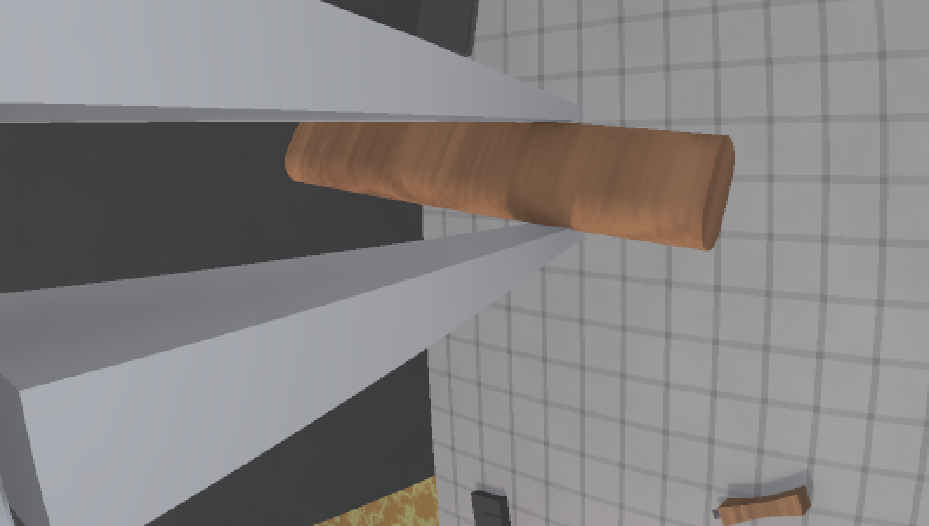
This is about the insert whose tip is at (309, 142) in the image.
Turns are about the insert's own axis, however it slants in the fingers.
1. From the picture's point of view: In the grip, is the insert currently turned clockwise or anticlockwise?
Clockwise
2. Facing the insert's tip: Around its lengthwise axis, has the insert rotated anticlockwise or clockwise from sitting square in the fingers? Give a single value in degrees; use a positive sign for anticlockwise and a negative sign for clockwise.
+28
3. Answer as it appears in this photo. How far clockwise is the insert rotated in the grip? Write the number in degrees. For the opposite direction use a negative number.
+28
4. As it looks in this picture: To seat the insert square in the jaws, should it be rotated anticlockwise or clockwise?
Anticlockwise
